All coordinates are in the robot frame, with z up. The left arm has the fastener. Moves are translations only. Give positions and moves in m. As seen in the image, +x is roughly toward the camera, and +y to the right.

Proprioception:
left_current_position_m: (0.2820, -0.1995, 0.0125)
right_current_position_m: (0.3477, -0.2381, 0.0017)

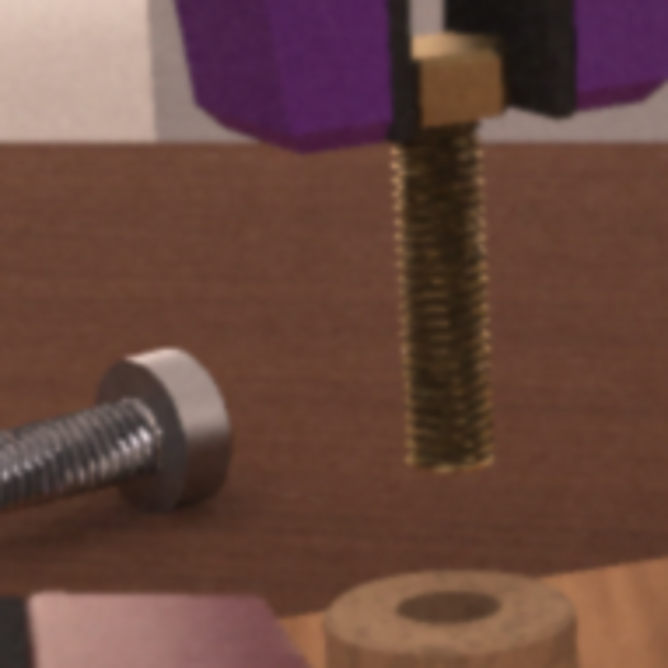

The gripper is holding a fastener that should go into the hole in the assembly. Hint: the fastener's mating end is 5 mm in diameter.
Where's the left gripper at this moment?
(0.2820, -0.1995, 0.0125)
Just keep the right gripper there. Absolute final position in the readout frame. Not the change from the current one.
(0.3477, -0.2381, 0.0017)
